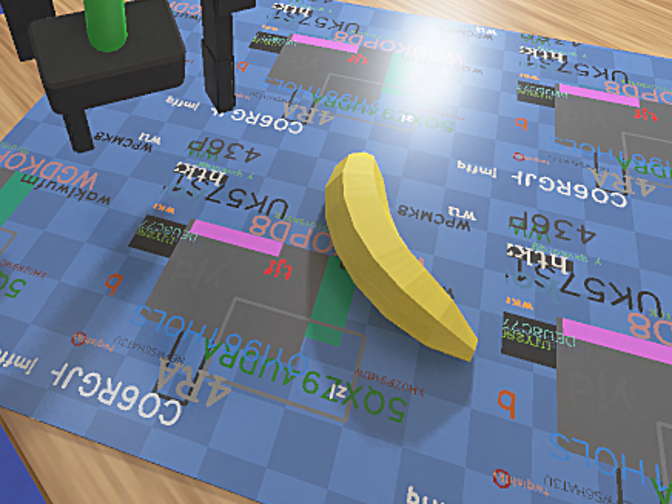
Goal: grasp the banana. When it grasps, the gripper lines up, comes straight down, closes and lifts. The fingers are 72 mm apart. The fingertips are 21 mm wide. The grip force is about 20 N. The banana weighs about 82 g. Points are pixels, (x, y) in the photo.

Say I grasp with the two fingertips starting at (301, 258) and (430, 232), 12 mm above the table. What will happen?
It's held firmly, and lifts cleanly.
